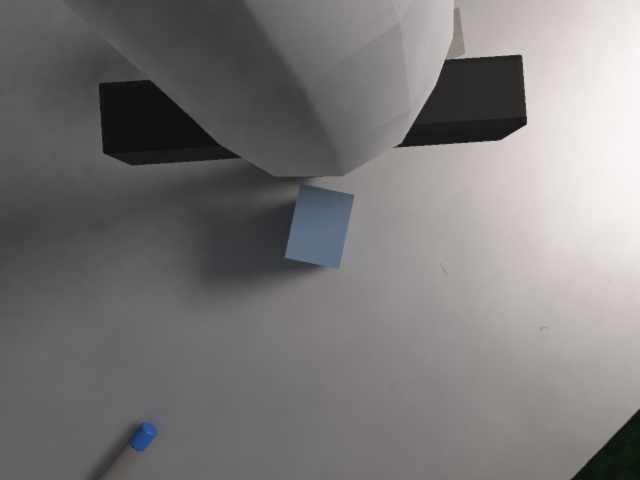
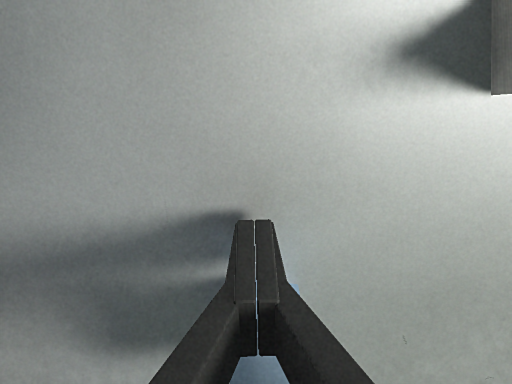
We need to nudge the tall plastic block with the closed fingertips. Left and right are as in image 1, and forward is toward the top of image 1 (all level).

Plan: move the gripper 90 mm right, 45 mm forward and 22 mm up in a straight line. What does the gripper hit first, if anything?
Nothing
